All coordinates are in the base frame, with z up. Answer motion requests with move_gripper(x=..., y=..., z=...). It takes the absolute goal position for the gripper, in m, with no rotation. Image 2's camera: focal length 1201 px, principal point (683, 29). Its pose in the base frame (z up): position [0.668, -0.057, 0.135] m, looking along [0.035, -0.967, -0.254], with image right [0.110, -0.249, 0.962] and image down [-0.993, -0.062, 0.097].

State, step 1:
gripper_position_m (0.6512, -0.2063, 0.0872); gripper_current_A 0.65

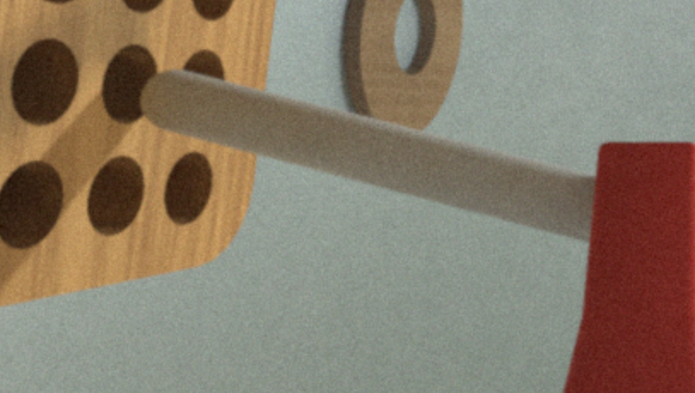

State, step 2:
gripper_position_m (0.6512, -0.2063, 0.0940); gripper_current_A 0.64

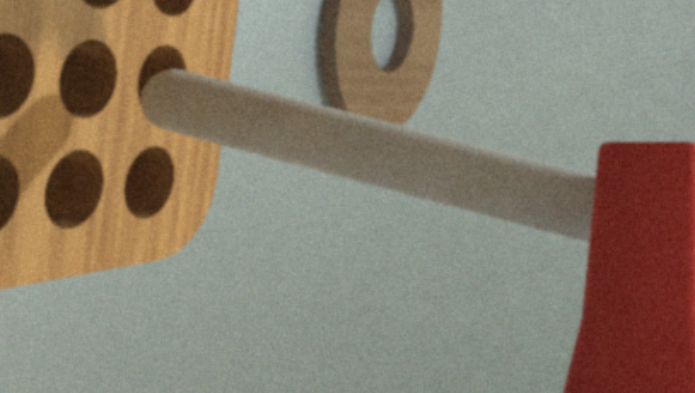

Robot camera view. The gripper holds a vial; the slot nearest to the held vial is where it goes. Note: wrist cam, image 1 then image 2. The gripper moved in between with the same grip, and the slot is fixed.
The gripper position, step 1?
(0.6512, -0.2063, 0.0872)
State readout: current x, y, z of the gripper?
(0.6512, -0.2063, 0.0940)
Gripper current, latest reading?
0.64 A
